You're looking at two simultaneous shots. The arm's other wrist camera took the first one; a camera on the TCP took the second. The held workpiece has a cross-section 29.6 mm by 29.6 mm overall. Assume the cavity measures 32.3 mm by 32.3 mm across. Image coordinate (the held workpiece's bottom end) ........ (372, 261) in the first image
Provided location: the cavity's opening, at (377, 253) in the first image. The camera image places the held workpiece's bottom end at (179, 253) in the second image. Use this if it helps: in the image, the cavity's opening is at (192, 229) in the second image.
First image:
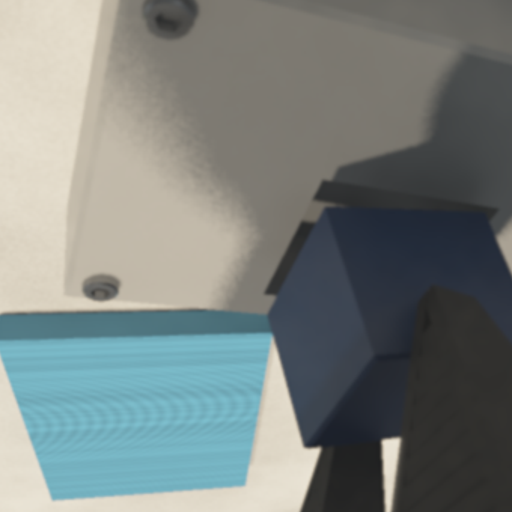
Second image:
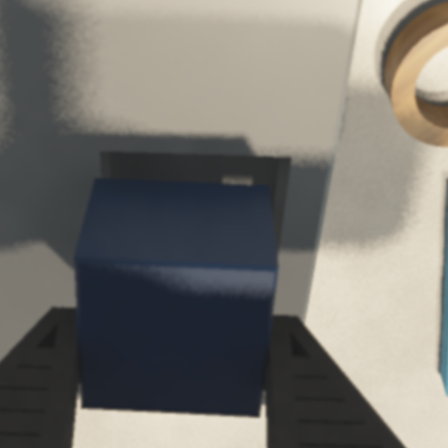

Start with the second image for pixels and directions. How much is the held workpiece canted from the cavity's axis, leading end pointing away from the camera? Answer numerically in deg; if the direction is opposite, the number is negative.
8

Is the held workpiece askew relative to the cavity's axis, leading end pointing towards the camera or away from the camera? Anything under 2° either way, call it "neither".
Away

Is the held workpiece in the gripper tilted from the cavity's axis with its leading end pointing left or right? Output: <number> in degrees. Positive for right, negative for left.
1

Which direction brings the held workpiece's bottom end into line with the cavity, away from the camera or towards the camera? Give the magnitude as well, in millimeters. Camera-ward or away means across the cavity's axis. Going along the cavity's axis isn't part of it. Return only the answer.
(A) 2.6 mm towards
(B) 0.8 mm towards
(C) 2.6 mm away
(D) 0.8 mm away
A

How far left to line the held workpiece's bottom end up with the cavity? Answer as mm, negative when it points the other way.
-2.3

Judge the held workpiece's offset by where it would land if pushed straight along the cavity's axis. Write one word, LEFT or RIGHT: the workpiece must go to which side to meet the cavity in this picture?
RIGHT
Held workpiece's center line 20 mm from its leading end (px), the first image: (407, 362)
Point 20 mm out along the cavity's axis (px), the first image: (395, 350)
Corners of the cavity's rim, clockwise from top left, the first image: (322, 179), (500, 208), (419, 310), (262, 294)
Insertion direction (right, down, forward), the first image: [-0.16, -0.85, 0.50]
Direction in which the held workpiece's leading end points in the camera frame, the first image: [-0.29, -0.85, 0.44]
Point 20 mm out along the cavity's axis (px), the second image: (191, 304)
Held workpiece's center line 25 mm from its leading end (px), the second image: (173, 337)
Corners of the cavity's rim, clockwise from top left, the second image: (99, 151), (291, 156), (272, 297), (106, 292)
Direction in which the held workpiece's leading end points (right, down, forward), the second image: [0.05, -0.56, 0.82]
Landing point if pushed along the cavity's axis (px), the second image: (179, 240)
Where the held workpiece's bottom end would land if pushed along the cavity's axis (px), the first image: (368, 243)

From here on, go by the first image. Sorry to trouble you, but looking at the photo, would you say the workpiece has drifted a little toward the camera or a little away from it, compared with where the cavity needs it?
toward

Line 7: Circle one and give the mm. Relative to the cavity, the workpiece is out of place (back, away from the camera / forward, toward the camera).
Forward, toward the camera, 3.3 mm

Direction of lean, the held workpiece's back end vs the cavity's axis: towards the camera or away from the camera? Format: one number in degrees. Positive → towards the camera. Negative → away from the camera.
-3

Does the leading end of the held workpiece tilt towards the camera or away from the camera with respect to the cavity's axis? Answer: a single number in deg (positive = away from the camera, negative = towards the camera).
-3
